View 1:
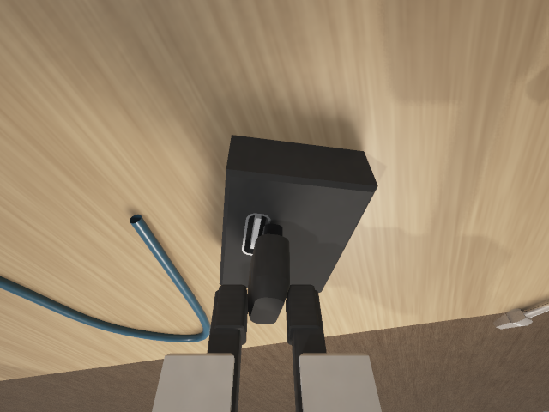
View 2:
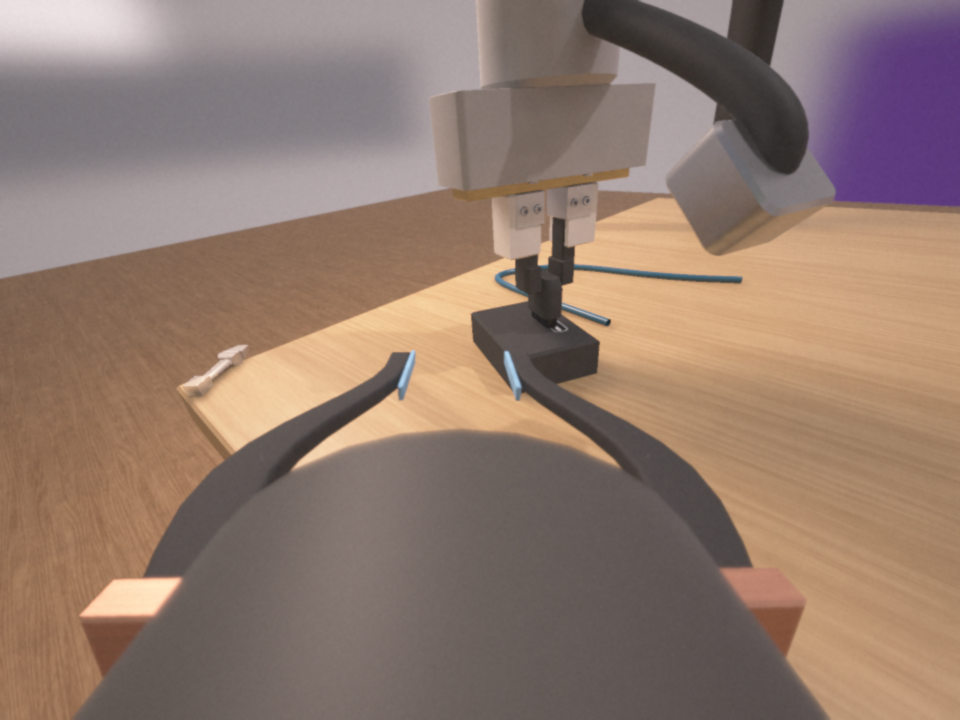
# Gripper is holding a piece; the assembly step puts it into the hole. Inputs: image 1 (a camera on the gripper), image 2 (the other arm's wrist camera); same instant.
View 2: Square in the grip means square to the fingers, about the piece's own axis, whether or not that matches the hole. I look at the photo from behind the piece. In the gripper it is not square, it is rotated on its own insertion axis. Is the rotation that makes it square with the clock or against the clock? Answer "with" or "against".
against
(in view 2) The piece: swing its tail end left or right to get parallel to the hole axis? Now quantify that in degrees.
1.0 degrees left
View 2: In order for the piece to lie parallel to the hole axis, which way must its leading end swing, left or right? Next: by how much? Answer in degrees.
1.0 degrees right
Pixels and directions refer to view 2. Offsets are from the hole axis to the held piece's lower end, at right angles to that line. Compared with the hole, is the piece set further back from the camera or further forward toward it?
Further forward
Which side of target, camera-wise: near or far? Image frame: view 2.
Near.
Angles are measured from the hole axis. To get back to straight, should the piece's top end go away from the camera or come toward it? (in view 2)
Toward
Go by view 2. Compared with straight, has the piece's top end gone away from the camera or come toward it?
Away
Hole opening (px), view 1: [255, 236]
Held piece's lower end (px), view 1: [269, 242]
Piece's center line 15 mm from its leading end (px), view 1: [267, 274]
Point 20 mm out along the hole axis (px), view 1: [254, 278]
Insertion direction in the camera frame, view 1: [0.00, -0.70, 0.71]
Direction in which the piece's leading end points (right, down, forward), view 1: [0.04, -0.72, 0.69]
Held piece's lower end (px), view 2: [543, 321]
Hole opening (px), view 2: [552, 323]
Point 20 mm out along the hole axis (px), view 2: [553, 293]
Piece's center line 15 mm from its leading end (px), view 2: [544, 298]
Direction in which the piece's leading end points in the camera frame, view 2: [0.04, 0.89, 0.46]
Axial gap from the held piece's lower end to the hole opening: 2.4 mm
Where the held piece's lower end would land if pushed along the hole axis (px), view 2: [543, 324]
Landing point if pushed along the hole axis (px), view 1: [269, 237]
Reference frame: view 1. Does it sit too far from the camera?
Yes.
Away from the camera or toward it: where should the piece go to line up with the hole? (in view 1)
Toward it
